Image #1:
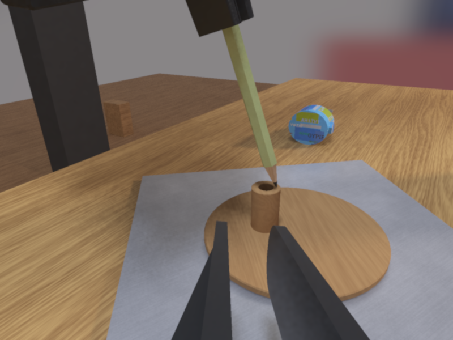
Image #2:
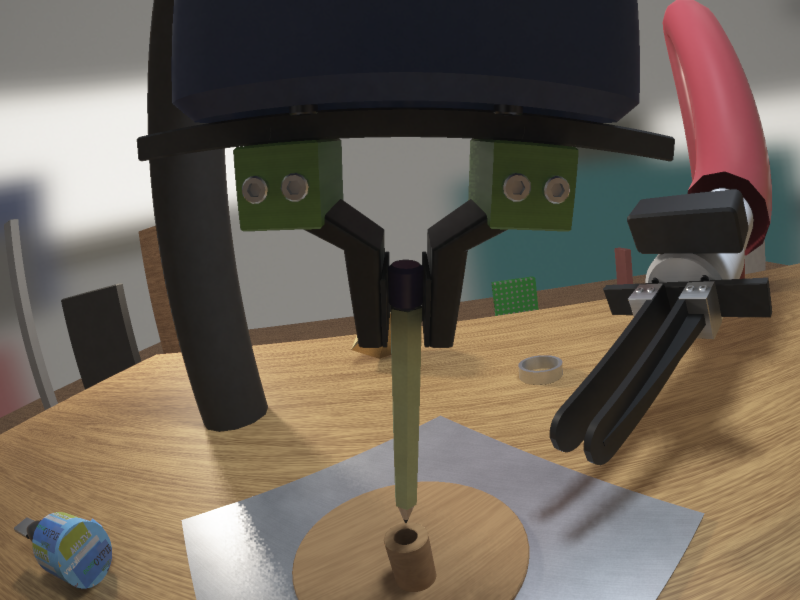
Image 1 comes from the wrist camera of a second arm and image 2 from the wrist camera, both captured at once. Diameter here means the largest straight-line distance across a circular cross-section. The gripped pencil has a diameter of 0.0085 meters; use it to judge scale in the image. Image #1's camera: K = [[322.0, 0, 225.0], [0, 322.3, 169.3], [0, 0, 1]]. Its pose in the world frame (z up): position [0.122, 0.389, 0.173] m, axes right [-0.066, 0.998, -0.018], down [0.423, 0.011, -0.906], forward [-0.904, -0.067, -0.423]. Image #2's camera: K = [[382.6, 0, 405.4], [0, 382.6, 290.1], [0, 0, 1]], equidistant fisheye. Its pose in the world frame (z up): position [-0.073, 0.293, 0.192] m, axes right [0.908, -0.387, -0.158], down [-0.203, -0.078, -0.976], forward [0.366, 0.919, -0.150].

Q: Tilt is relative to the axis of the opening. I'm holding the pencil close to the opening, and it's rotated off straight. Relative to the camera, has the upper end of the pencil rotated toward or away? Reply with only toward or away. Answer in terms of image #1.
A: toward
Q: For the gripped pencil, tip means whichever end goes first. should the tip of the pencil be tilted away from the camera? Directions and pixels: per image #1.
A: no
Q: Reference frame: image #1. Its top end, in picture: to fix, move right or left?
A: right
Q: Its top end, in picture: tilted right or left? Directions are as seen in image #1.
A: left
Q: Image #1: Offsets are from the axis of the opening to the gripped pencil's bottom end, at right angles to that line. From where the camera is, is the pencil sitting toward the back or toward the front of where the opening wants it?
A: front
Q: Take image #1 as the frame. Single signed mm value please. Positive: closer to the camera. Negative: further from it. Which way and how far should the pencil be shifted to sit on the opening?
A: -2
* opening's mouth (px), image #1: (265, 186)
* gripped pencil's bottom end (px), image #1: (276, 186)
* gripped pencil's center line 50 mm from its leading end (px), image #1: (252, 105)
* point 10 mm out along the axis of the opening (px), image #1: (266, 171)
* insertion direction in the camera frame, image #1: [0.02, 0.91, 0.42]
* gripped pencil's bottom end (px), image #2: (405, 522)
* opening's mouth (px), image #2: (405, 536)
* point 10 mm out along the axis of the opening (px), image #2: (401, 518)
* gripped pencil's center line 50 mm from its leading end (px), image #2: (405, 436)
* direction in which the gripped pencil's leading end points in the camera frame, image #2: [0.00, 0.92, 0.39]
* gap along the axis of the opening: 2 mm
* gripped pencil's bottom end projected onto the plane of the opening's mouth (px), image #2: (406, 525)
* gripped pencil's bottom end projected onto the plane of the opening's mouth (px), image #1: (276, 189)
